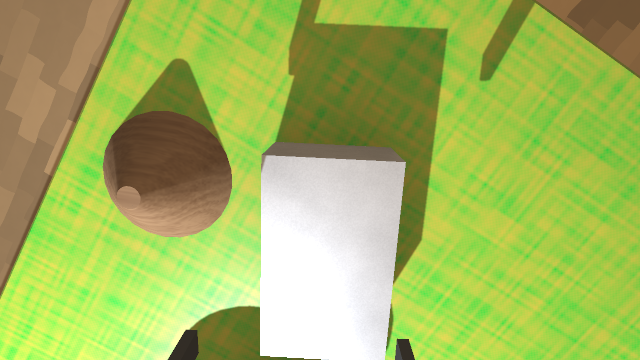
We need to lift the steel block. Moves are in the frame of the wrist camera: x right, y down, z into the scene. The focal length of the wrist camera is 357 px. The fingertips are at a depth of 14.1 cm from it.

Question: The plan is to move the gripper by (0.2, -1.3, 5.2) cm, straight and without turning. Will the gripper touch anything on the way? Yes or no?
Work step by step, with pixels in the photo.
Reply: Path of the gripper's tip: (296, 343) to (305, 275)
Height above the table: 7.6 cm to 2.2 cm
After 3.6 cm, a finger hits the steel block at (389, 305).
Answer: Yes
